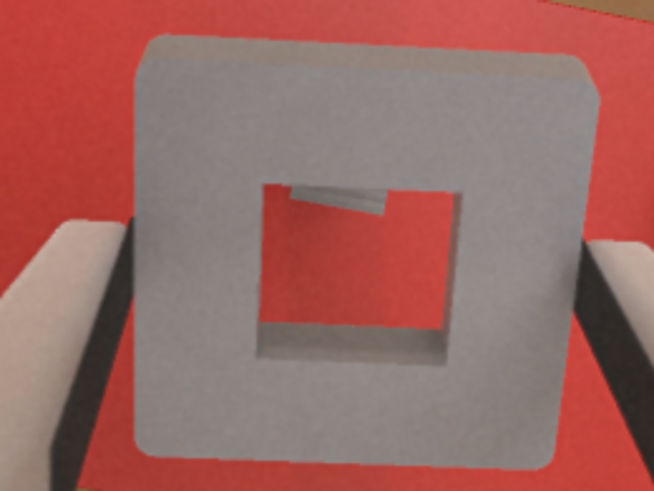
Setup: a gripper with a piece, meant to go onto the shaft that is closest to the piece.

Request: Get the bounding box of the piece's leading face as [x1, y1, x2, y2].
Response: [143, 32, 588, 429]
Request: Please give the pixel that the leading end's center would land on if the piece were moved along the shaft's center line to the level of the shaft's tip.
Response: (326,176)
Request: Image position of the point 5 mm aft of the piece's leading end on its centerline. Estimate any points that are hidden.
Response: (356,269)
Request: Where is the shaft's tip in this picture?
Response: (345,160)
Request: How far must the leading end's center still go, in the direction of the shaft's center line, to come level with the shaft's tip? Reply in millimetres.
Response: Unclear from nearly end-on: about 41 to 60 mm. A look from the side would help.
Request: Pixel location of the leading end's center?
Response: (355,243)
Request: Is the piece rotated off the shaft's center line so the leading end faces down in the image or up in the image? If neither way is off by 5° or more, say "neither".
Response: up
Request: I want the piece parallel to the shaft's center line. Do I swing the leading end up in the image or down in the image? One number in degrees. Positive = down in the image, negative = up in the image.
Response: +17
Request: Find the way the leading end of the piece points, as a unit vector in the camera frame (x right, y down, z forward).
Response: [-0.03, -0.37, 0.93]
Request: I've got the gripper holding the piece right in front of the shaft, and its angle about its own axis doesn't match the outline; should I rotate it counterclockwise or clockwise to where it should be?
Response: Rotate it 9° clockwise.
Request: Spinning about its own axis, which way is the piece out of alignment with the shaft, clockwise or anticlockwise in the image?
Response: It's out anticlockwise.
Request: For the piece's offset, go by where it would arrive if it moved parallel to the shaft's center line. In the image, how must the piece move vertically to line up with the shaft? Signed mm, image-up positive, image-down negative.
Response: +2.0 mm
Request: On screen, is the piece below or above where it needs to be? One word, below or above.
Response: below
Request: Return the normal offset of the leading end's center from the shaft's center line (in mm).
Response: 3.2
